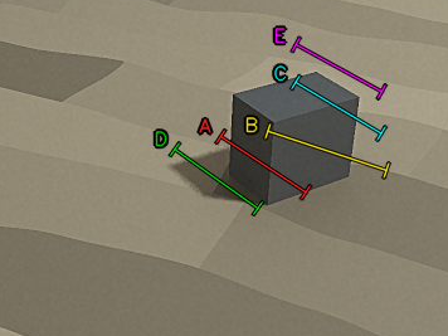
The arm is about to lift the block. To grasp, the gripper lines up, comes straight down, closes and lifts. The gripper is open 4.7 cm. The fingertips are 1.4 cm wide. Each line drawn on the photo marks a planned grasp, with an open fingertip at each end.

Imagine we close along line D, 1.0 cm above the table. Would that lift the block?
No
